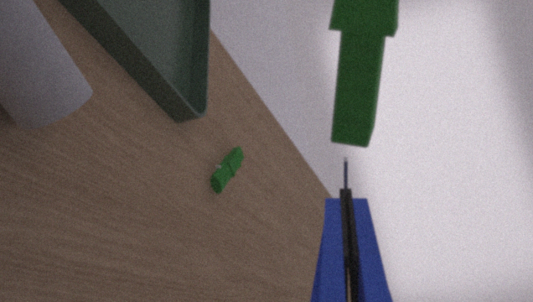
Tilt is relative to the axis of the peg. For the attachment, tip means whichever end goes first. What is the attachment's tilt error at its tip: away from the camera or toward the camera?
The tip is off by 11° away from the camera.

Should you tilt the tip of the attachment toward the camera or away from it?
toward

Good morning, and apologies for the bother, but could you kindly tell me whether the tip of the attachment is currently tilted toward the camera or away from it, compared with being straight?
Away

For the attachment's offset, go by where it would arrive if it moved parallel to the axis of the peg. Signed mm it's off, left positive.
-1.9 mm

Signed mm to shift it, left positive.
1.9 mm

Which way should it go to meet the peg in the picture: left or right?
Left

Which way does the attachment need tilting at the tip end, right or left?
Right

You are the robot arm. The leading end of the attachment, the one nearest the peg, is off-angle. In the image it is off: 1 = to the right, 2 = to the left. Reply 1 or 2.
2

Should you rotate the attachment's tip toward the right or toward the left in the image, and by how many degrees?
Toward the right, 5°

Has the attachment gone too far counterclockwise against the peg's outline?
No

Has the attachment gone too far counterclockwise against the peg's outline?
No

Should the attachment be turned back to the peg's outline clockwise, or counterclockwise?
counterclockwise

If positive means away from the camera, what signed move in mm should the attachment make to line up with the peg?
+46.0 mm

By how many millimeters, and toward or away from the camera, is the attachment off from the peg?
46.0 mm toward the camera.

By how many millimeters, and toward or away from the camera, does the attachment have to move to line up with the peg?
46.0 mm away from the camera.
